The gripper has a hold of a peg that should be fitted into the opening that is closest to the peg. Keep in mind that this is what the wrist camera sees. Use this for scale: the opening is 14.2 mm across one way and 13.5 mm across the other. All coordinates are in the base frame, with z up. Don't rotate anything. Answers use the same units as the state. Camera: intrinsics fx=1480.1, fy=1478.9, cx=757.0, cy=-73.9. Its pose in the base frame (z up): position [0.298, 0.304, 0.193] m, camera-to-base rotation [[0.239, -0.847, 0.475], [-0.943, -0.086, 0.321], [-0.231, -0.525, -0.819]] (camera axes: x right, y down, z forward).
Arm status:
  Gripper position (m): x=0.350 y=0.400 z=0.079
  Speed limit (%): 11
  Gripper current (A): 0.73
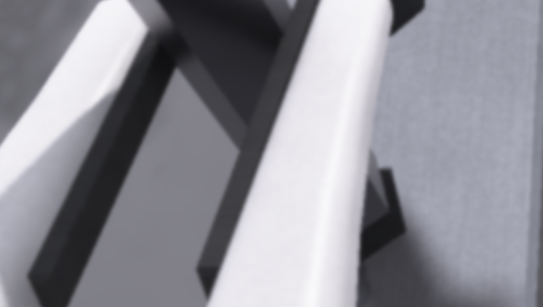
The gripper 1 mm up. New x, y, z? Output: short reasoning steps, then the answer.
Now at x=0.350 y=0.400 z=0.079
Move by x=0.000 y=0.000 z=0.001
x: 0.350 + 0.000 = 0.350
y: 0.400 + 0.000 = 0.400
z: 0.079 + 0.001 = 0.080
=> x=0.350 y=0.400 z=0.080
